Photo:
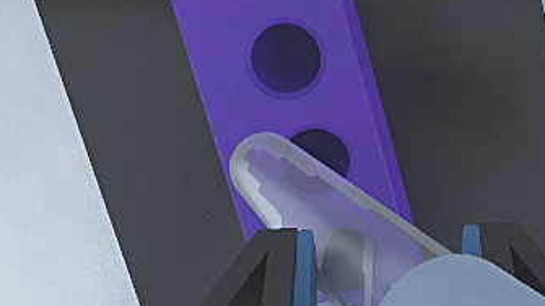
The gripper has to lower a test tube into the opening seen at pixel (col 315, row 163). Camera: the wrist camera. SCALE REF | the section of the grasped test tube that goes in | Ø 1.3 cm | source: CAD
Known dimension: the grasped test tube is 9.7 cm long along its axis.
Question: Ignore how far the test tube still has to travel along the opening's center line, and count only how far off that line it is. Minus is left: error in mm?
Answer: -7 mm
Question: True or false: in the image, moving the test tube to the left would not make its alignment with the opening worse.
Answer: False
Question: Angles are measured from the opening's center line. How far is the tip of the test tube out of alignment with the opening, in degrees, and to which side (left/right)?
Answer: 20 degrees, left
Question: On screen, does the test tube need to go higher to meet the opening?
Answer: No
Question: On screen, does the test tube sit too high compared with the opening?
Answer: Yes
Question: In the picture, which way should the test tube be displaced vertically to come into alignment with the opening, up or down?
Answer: Down
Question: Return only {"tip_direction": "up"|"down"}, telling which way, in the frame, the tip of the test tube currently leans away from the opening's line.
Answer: {"tip_direction": "down"}
